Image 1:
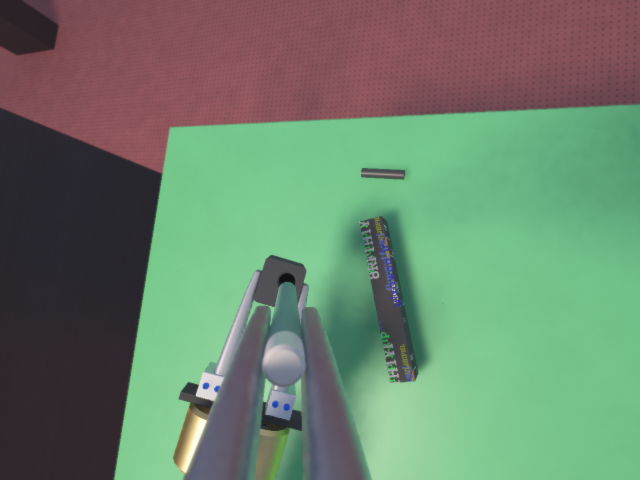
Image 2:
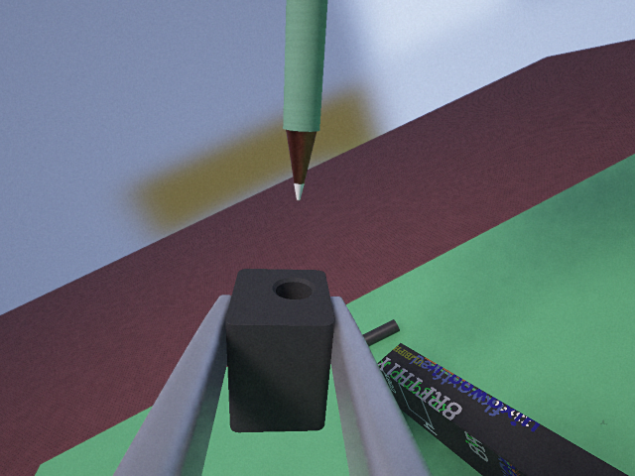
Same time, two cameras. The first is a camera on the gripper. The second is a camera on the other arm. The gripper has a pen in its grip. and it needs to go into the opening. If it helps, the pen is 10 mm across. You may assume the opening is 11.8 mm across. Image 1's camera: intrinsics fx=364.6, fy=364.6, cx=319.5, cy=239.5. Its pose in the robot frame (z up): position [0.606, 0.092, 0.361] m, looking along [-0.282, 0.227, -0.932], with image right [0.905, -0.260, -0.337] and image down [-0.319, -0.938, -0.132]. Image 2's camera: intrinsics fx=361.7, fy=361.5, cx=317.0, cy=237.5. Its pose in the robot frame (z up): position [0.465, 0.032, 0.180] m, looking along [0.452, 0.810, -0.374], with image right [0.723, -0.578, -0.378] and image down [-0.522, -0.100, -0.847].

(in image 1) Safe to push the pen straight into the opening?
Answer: Yes. It's lined up and straight, so push it straight in.
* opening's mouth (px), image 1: (287, 281)
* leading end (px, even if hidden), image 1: (287, 286)
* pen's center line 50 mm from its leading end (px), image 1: (286, 299)
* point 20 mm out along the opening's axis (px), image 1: (287, 285)
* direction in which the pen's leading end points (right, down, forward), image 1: [-0.08, 0.00, 1.00]
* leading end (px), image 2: (298, 199)
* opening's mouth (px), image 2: (294, 287)
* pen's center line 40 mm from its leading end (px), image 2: (305, 45)
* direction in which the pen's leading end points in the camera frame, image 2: [-0.06, 0.92, 0.38]
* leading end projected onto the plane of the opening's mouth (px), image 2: (294, 286)
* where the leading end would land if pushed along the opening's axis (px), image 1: (287, 280)
